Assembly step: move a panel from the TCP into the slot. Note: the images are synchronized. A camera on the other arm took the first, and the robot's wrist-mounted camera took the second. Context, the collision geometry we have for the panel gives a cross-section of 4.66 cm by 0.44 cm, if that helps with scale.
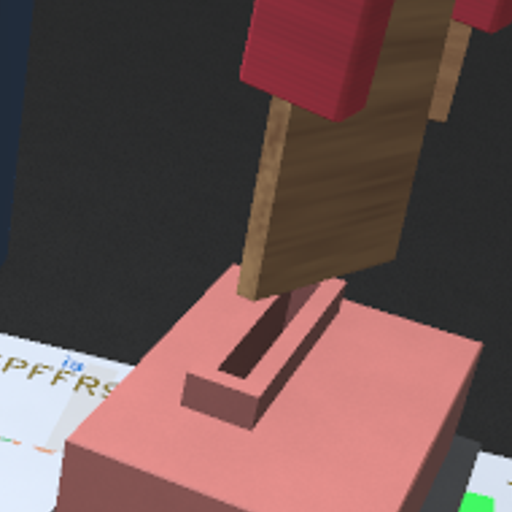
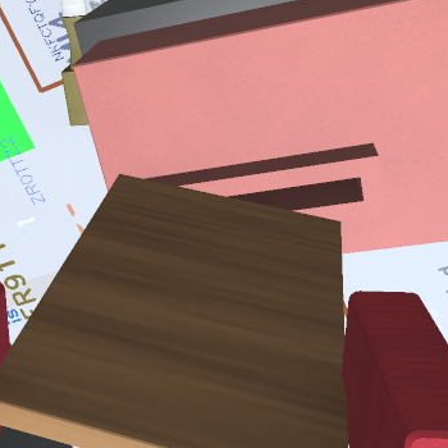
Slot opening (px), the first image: (272, 323)
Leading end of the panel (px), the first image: (319, 276)
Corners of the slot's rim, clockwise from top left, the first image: (295, 275), (321, 283), (245, 379), (216, 369)
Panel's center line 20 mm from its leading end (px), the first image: (339, 180)
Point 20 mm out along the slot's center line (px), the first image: (292, 234)
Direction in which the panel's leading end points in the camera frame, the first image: [-0.10, 0.90, 0.43]
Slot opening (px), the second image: (252, 204)
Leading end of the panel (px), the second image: (225, 205)
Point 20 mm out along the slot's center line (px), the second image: (251, 250)
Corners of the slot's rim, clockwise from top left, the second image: (148, 208), (360, 177), (363, 201), (153, 230)
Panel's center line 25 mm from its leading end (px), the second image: (205, 277)
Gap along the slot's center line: 11.0 mm
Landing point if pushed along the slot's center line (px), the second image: (228, 183)
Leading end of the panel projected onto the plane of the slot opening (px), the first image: (307, 324)

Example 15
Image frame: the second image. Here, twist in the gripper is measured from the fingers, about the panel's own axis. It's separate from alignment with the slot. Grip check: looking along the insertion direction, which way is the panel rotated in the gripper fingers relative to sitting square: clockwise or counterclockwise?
Clockwise

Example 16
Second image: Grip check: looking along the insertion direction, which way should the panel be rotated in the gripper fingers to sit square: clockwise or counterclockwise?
Counterclockwise

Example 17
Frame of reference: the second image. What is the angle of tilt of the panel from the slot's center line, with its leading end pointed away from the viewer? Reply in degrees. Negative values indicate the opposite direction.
-4

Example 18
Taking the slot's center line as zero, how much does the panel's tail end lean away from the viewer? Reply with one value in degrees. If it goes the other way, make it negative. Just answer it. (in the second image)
+4

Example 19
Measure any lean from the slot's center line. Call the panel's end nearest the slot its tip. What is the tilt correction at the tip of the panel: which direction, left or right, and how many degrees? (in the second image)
Left, 5°

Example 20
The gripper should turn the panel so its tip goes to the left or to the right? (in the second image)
So the tip goes to the left.

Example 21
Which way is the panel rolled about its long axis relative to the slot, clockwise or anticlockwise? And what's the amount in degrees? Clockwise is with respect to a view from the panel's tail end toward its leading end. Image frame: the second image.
20° clockwise

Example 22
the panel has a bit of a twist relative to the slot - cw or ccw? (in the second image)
cw

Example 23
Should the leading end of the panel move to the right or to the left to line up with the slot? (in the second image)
Right

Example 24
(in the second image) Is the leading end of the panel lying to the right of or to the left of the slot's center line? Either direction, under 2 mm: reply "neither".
Left

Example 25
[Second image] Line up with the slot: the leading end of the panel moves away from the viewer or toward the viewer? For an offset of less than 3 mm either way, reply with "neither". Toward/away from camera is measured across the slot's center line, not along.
Away
